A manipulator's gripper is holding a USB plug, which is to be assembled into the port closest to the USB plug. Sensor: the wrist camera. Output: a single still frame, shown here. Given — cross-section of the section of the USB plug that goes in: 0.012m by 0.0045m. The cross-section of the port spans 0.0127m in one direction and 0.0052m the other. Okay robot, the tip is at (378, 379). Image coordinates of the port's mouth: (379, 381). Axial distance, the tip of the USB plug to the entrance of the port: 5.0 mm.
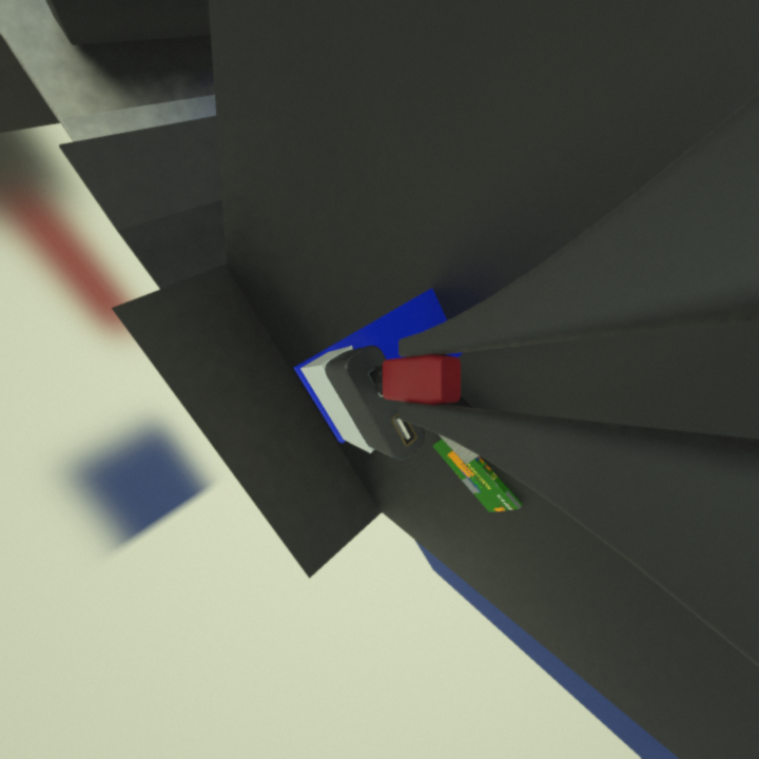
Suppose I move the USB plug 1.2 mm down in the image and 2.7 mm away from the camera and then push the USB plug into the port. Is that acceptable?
No. Turn the USB plug 31° counterclockwise, as seen from its rear end. Then make that move, and push it straight in.

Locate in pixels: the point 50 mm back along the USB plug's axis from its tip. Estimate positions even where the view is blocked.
(450, 379)

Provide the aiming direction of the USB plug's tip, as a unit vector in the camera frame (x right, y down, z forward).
[-0.45, 0.00, 0.89]

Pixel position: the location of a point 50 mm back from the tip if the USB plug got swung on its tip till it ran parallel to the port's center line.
(450, 379)

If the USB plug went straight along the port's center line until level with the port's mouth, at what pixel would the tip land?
(374, 379)

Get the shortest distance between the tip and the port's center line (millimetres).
2.9 mm
